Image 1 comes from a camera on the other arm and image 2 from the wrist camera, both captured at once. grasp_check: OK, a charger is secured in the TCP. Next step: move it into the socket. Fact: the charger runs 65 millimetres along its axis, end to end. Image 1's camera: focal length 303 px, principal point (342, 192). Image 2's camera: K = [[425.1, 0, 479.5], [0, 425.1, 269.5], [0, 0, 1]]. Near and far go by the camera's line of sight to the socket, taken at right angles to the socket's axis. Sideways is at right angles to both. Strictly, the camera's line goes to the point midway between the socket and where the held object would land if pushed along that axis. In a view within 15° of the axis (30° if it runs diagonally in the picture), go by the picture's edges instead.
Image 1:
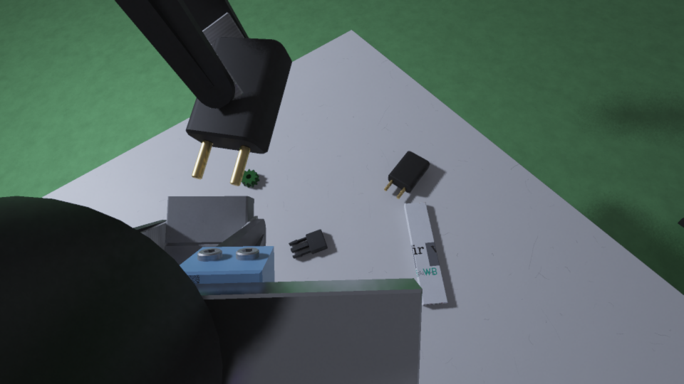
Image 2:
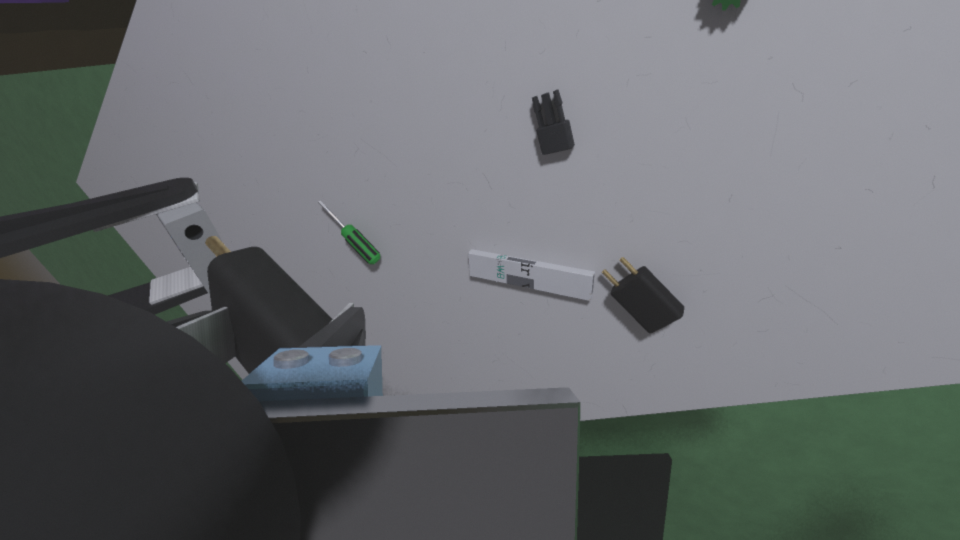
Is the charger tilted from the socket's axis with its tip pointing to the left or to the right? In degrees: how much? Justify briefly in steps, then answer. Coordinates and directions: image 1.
Tip at (215, 181)
50 mm back along its center line: (246, 78)
If it were straight, that would be at (219, 70)
The difference has a component of 27.8 px to the right
At about 2.38 px/mm, that's 27.8 / 2.38 = 11.7 mm
Its rear end leans asin(11.7 / 50) = 14° that way, so its tip points to the left
Final answer: 14° left
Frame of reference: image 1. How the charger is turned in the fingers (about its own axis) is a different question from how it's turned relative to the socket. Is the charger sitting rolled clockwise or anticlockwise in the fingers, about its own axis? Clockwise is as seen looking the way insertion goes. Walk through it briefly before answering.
Across its tip, its midline runs from (192, 177) to (239, 185)
Square in the fingers, that would run from (188, 175) to (242, 187)
So it's rolled about 17° clockwise
Final answer: Clockwise
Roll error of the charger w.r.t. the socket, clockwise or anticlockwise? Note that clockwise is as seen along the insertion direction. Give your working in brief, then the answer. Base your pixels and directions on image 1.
Across its tip, its midline runs from (192, 177) to (239, 185)
Matched to the socket, that would run from (188, 175) to (242, 187)
So it's rolled about 16° clockwise
Final answer: Clockwise
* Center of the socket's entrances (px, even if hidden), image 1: (213, 197)
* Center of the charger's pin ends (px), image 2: (213, 262)
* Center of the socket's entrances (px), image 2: (207, 254)
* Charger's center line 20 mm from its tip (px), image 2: (241, 294)
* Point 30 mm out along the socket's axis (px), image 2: (234, 289)
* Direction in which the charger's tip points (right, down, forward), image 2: [-0.73, -0.54, 0.42]
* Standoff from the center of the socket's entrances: 6.9 mm
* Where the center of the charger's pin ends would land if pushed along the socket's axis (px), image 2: (208, 255)
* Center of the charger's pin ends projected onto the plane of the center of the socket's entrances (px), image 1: (214, 197)
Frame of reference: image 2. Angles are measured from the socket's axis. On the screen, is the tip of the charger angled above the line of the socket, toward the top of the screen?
Yes
